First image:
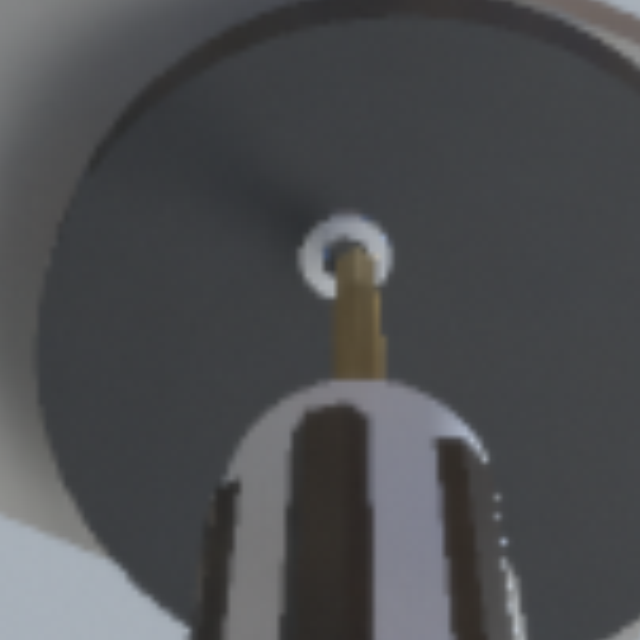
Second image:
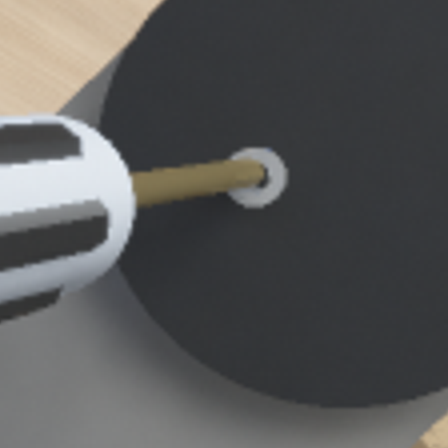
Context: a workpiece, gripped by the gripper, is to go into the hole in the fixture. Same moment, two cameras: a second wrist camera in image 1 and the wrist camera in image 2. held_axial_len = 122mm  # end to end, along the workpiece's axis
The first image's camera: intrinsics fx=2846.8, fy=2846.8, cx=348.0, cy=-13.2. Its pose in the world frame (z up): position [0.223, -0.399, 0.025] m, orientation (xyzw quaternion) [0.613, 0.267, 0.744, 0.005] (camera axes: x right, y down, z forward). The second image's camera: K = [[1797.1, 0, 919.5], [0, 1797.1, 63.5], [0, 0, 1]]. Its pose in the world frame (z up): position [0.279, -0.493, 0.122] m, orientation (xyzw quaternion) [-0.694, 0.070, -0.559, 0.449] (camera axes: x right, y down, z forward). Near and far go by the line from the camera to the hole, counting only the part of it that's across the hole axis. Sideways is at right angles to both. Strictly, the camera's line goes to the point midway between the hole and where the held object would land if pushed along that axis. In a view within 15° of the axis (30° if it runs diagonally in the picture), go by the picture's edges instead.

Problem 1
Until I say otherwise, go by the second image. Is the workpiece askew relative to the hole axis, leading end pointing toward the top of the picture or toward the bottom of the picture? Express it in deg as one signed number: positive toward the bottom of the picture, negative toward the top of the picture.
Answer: 6
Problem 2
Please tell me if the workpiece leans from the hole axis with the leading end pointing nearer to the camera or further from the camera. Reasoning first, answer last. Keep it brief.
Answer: Leading end at [251, 171]
50 mm back along its center line: [59, 202]
If it were straight, that would be at [112, 234]
The difference has a component of 34.0 px further from the camera
At about 10.56 px/mm, that's 34.0 / 10.56 = 3.2 mm
Its back end leans asin(3.2 / 50) = 4° that way, so its leading end points nearer to the camera
Answer: nearer
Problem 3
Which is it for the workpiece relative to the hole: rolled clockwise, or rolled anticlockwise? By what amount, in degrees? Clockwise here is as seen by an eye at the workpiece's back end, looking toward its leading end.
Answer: Hard to tell from this view: somewhere between 21° clockwise and 11° anticlockwise. A closer look or another angle would help.
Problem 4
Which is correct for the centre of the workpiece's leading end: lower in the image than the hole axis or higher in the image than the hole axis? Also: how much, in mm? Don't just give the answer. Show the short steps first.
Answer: Leading end at [251, 171], hole at [253, 177]
Gap along the axis ≈ 2.1 mm
Pushed straight in, it lands at [255, 169]
Its miss has a component of 6.2 px toward the top of the picture
Scale that way ≈ 7.96 px/mm
Offset = 6.2 / 7.96 = 0.8 mm
Answer: 0.8 mm higher
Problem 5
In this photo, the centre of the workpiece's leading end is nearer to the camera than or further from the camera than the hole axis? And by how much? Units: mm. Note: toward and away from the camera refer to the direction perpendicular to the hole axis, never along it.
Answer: 0.7 mm nearer
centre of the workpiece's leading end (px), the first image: [356, 268]
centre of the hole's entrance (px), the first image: [345, 259]
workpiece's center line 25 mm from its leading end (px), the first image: [357, 366]
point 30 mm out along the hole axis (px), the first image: [335, 421]
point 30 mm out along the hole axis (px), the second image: [180, 211]
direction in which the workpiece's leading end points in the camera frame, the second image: [0.00, 0.00, 1.00]
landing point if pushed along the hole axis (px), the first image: [357, 258]
